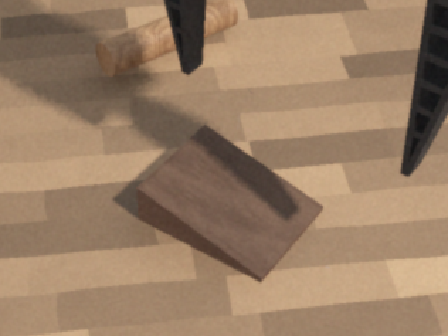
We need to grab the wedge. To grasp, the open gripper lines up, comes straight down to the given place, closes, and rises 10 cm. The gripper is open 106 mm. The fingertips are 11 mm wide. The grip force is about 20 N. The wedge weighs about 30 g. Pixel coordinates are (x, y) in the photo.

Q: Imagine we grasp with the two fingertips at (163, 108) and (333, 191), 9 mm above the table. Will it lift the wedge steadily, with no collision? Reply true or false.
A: false
